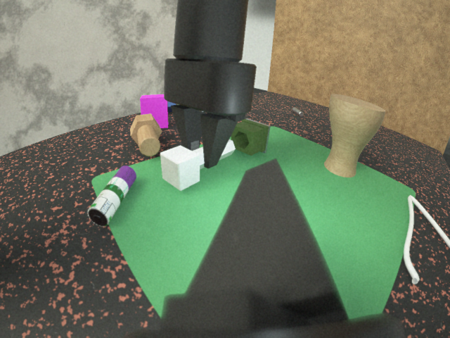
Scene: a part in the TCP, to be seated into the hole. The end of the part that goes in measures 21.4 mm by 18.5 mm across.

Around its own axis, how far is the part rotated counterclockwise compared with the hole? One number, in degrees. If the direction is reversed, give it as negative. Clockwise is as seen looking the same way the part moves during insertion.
0

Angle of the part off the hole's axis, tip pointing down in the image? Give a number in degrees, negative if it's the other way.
0

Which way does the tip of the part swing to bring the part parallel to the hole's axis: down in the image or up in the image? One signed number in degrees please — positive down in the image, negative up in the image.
0
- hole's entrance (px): [241, 140]
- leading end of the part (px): [228, 146]
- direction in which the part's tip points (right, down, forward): [0.65, -0.33, 0.69]
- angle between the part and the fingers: 92°
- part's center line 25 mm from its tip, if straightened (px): [214, 152]
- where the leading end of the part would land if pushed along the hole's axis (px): [241, 140]
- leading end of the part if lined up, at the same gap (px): [228, 145]
